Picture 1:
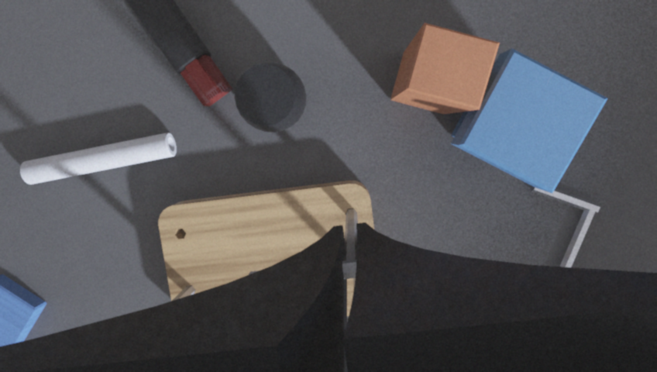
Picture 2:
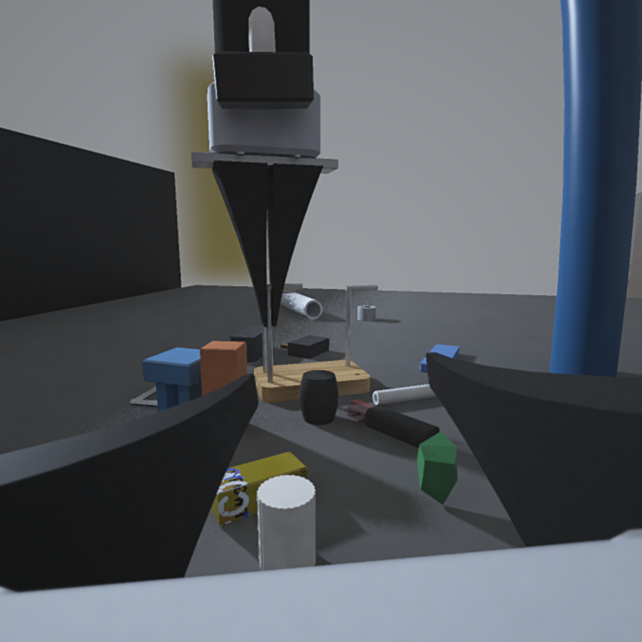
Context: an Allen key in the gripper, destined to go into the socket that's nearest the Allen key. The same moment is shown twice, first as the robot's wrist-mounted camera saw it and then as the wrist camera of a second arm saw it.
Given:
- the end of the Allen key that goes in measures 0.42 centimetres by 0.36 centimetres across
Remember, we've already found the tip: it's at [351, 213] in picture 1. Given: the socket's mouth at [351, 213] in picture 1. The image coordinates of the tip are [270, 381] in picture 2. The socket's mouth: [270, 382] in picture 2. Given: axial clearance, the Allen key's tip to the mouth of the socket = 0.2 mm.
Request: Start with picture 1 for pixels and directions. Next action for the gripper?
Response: It's lined up and straight, so guide it straight in.
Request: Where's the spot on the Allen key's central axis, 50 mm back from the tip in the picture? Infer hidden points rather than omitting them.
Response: [351, 249]
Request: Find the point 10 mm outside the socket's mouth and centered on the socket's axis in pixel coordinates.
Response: [351, 219]
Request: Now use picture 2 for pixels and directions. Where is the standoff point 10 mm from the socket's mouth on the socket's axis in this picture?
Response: [270, 368]
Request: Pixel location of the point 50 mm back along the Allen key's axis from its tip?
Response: [268, 311]
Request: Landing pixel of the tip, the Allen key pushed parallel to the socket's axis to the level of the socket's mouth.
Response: [270, 382]
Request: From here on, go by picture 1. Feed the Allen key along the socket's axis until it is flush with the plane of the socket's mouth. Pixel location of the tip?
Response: [351, 213]
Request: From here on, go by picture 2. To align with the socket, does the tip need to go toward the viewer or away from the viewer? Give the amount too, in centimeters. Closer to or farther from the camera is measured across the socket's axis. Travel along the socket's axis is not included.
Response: 0.00 cm
